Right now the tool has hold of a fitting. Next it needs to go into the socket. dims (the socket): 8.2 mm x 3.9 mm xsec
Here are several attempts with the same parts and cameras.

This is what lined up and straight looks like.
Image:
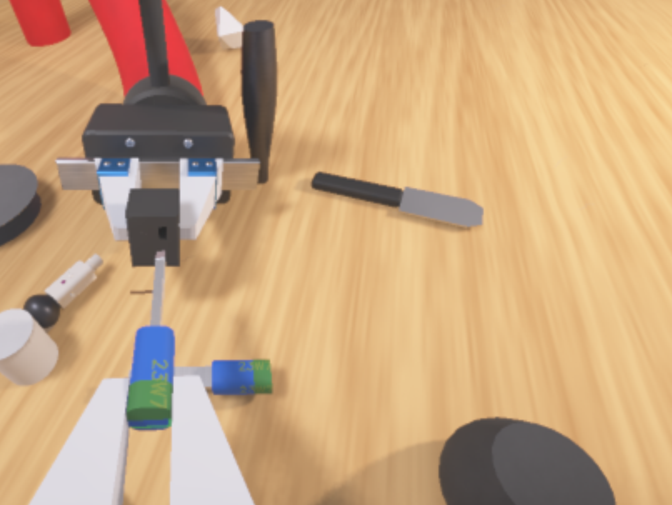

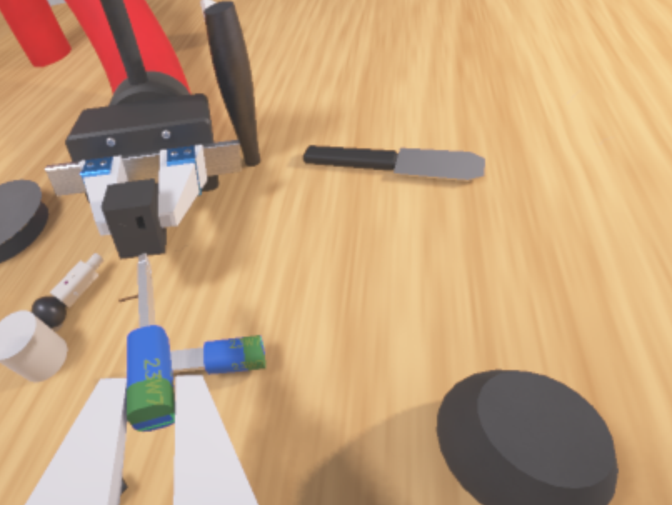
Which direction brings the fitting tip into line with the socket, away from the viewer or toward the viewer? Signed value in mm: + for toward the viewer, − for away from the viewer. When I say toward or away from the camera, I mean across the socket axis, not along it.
+0.6
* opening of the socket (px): (140, 222)

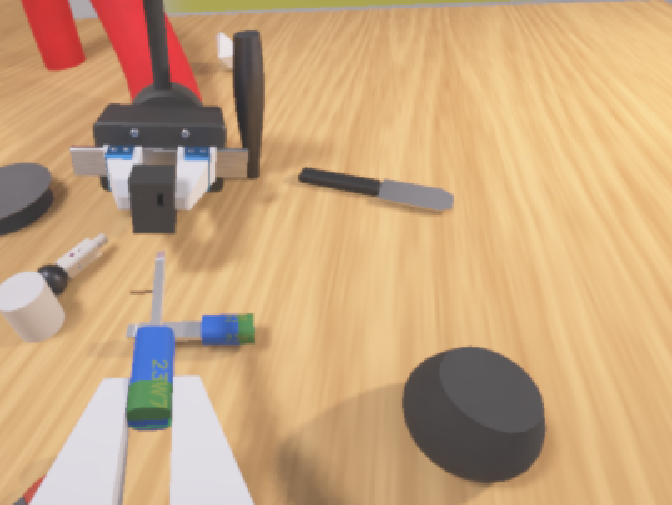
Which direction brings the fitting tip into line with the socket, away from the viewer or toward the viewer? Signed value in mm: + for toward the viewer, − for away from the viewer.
+0.5
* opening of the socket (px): (160, 200)

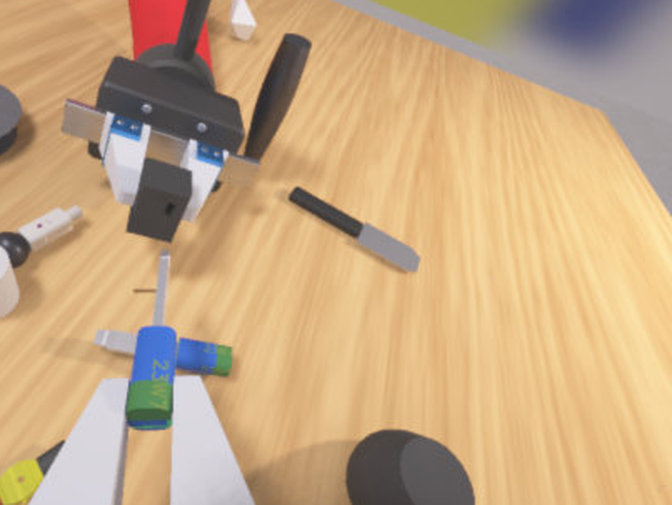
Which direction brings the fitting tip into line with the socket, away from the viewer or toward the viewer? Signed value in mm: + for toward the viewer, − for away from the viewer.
+3.1
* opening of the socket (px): (169, 209)

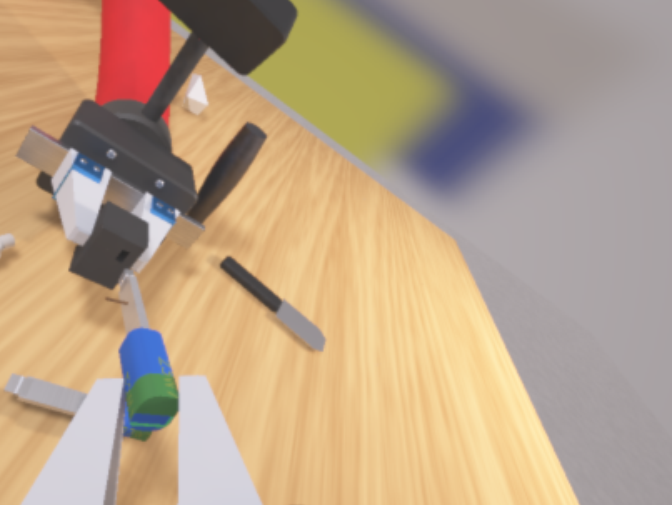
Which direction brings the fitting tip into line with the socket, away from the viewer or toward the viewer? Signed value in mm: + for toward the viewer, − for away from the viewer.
-2.9
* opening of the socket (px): (122, 256)

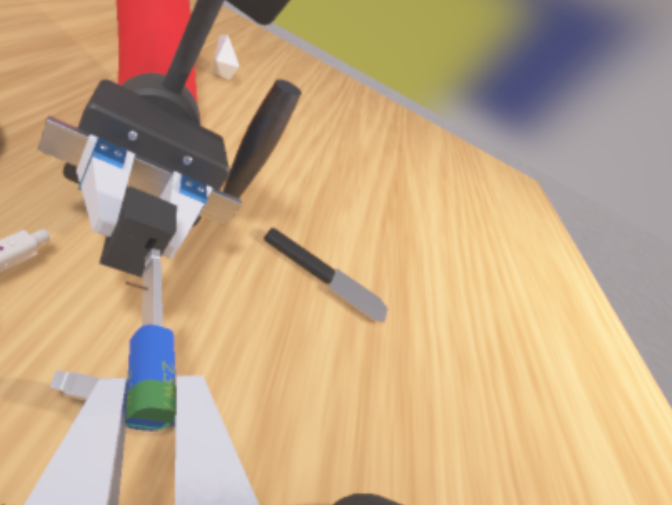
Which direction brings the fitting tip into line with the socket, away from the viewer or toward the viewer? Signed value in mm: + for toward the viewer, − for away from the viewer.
-1.9
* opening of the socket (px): (150, 244)

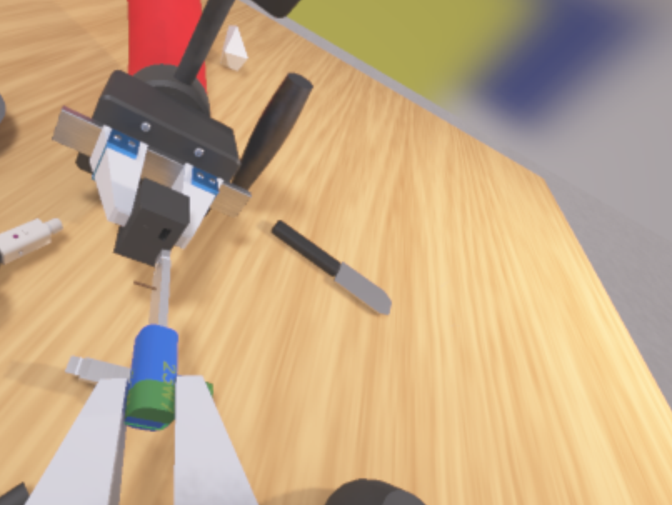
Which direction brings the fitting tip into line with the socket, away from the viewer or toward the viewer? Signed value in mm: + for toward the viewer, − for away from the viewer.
0.0
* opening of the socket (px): (164, 234)

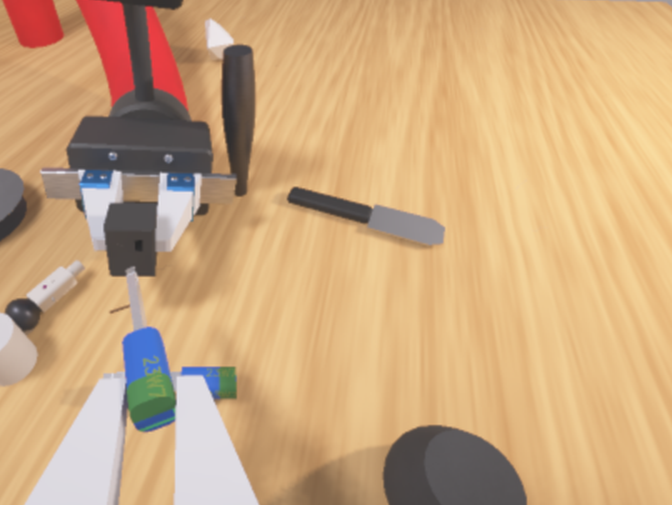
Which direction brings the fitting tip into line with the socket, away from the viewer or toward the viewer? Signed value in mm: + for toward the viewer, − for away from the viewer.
-4.4
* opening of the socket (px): (138, 245)
